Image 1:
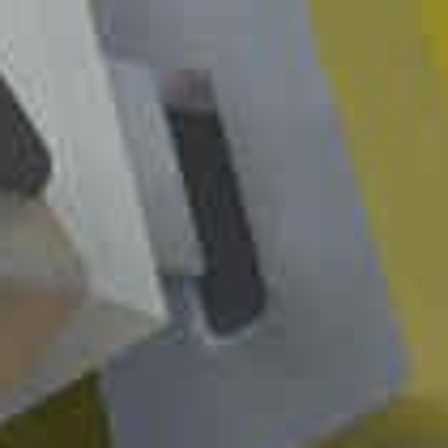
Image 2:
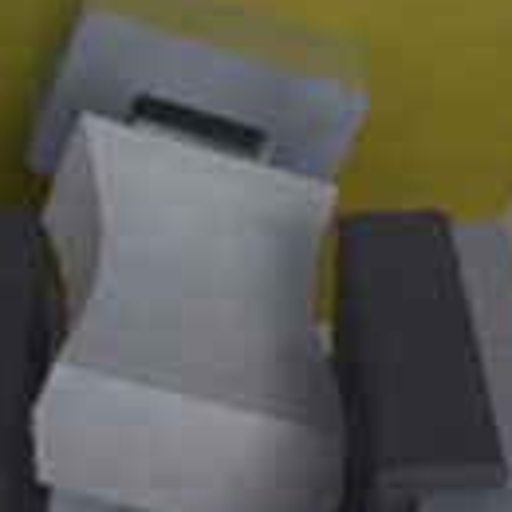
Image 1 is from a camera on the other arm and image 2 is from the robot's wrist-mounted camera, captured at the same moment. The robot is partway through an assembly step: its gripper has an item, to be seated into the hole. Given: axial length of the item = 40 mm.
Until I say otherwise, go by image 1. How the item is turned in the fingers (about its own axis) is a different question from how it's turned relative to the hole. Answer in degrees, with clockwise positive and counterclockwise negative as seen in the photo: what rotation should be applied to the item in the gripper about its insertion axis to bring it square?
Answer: -19°

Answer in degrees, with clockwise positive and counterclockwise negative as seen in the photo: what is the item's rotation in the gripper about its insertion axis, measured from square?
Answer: +19°

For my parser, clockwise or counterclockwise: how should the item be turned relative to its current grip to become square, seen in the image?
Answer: counterclockwise

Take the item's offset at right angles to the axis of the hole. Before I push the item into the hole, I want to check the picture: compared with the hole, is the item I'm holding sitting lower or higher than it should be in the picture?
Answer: higher

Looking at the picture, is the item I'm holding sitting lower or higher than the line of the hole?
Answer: higher
